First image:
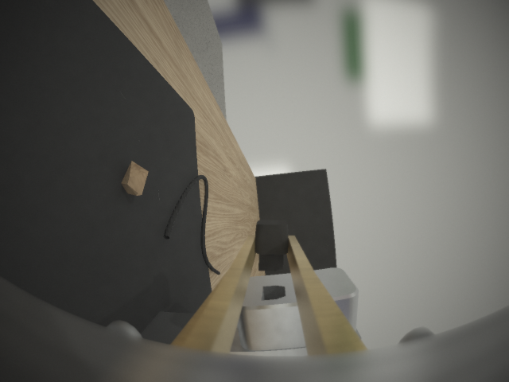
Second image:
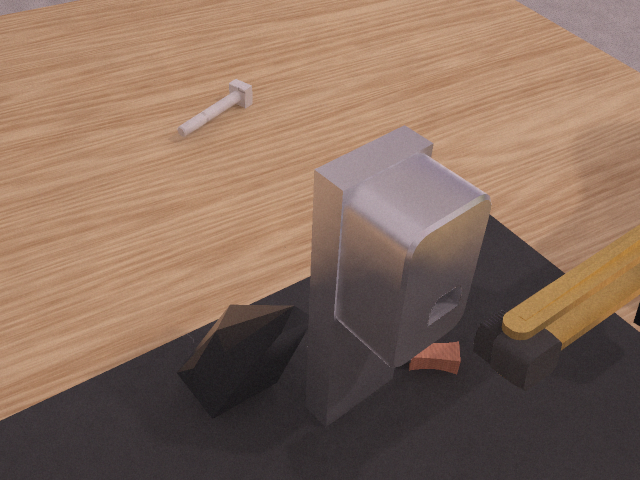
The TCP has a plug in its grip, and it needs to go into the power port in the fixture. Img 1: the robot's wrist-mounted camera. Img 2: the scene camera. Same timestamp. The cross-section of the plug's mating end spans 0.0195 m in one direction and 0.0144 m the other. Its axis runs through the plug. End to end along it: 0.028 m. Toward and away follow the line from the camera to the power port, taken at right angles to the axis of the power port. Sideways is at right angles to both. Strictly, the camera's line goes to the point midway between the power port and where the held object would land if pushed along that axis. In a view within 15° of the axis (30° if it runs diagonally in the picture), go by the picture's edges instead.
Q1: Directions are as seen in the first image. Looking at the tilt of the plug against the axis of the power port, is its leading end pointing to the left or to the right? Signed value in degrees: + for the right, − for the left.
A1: -7

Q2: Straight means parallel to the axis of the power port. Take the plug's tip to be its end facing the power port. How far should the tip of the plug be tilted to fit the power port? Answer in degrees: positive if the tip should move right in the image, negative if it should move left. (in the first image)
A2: +7°

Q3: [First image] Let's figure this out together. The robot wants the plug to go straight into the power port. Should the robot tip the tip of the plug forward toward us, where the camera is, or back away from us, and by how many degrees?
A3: Back away from us, 3 degrees.

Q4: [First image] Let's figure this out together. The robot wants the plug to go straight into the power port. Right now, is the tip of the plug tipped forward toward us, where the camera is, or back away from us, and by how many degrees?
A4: Forward toward us, 3 degrees.

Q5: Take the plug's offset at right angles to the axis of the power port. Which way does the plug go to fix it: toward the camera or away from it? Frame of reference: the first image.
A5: Away from the camera, 4.3 mm.

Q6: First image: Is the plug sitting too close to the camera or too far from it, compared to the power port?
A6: Too close

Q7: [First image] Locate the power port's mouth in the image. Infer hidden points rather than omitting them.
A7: (273, 292)

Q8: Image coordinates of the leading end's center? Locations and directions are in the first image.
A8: (271, 266)

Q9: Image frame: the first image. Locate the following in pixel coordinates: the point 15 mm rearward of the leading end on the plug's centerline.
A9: (271, 242)

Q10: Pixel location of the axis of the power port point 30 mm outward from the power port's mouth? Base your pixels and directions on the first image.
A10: (269, 250)

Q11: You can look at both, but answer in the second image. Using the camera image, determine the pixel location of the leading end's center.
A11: (490, 328)

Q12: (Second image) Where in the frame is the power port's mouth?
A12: (445, 304)

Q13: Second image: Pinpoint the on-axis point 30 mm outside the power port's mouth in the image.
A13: (500, 346)

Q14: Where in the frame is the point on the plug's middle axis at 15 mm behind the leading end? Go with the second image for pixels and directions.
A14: (518, 348)

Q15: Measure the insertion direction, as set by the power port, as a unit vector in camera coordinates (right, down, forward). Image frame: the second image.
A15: [-0.65, -0.54, 0.54]

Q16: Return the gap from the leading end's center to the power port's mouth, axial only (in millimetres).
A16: 21.0

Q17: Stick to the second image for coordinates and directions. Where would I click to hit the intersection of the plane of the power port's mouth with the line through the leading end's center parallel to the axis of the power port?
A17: (452, 299)

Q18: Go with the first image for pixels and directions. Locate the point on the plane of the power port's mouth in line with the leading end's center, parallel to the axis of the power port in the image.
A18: (274, 295)
